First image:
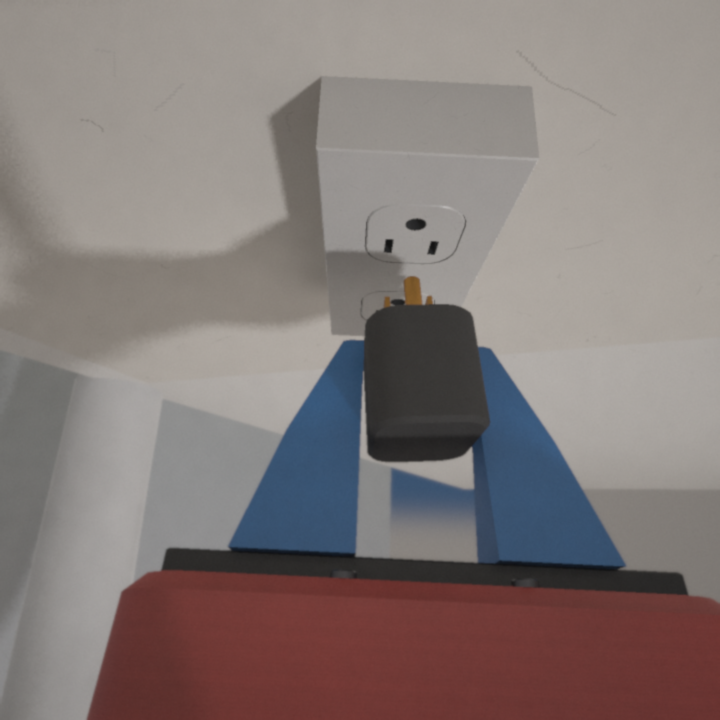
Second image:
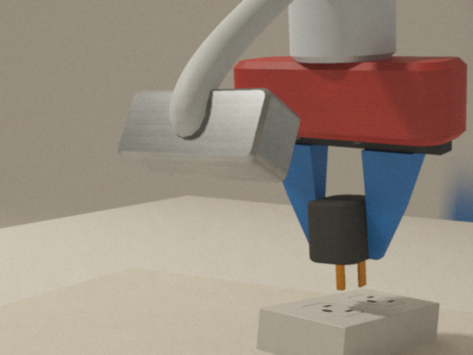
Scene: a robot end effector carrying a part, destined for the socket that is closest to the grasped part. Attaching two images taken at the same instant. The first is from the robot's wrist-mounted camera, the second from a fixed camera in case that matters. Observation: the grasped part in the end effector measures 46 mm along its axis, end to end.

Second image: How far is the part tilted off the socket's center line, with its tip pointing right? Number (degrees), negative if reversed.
+7.1

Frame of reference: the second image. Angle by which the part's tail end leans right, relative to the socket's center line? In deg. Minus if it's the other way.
-7.1

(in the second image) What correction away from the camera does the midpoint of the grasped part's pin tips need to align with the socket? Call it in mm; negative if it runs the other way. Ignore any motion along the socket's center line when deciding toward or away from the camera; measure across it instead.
-12

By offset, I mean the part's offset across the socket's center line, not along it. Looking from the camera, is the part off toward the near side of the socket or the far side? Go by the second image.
Far side

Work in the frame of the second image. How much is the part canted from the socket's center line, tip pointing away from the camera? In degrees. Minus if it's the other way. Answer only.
+4.4

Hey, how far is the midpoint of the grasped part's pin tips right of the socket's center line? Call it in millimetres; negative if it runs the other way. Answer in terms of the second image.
+6

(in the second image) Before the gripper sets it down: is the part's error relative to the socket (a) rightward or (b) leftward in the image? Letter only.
a
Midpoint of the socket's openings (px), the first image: (413, 237)
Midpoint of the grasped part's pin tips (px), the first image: (409, 291)
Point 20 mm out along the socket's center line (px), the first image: (413, 302)
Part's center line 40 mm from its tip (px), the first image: (421, 420)
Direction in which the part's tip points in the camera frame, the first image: [-0.04, -0.90, 0.44]
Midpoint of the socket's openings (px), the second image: (333, 309)
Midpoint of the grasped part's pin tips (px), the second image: (346, 287)
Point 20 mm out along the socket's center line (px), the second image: (336, 270)
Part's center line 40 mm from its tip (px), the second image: (343, 211)
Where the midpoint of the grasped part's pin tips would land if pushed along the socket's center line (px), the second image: (345, 306)
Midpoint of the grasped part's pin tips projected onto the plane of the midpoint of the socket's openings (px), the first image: (409, 261)

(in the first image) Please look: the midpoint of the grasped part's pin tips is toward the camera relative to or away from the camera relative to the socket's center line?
Away

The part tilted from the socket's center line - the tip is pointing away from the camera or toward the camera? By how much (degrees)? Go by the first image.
Away, 6.8 deg

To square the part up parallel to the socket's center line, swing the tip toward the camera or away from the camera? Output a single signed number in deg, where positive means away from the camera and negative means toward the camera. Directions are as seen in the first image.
-6.8

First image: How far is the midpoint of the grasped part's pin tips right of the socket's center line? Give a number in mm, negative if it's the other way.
-1

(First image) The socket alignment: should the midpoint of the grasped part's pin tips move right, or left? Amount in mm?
Right, 1 mm
